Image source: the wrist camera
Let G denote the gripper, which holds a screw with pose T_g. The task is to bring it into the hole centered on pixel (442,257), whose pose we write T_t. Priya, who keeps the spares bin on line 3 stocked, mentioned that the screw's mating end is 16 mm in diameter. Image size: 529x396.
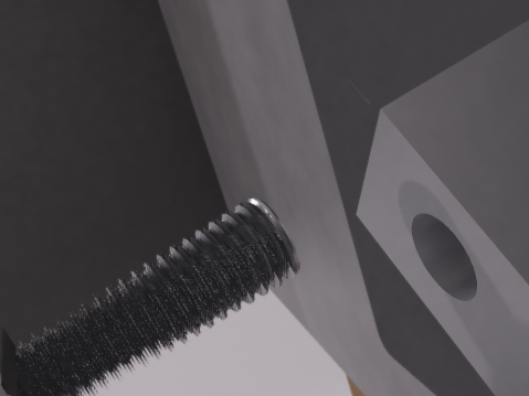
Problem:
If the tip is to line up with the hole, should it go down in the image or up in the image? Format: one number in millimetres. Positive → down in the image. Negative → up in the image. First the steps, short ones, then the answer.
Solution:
Tip at [275, 235], hole at [442, 257]
Gap along the axis ≈ 21.0 mm
Pushed straight in, it lands at [394, 166]
Its miss has a component of 103.3 px up in the image
Scale that way ≈ 6.12 px/mm
Offset = 103.3 / 6.12 = 16.9 mm
Answer: 16.9
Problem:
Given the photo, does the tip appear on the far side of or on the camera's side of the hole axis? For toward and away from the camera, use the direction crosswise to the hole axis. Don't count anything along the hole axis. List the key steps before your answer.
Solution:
Tip at [275, 235], hole at [442, 257]
Gap along the axis ≈ 21.0 mm
Pushed straight in, it lands at [394, 166]
Its miss has a component of 4.1 px towards the camera
Scale that way ≈ 2.66 px/mm
Offset = 4.1 / 2.66 = 1.5 mm
Answer: camera's side
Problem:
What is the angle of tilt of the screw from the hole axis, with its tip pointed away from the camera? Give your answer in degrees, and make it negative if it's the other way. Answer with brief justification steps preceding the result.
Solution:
If it were straight, the screw would be seen about 77° from end-on
It's seen about 75° from end-on
Its tail end leans 77 - 75 = 2° towards the camera, so its tip points away from the camera
Answer: 2
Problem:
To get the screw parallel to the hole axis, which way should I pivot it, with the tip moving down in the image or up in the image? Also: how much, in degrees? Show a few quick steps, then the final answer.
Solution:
Tip at [275, 235]
50 mm back along its center line: [23, 390]
If it were straight, that would be at [20, 383]
The difference has a component of 8.4 px down in the image
At about 5.53 px/mm, that's 8.4 / 5.53 = 1.5 mm
Its tail end leans asin(1.5 / 50) = 2° that way, so its tip points up in the image
Answer: down, 2°
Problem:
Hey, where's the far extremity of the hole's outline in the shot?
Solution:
[423, 264]
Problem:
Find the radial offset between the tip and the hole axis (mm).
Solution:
16.9 mm
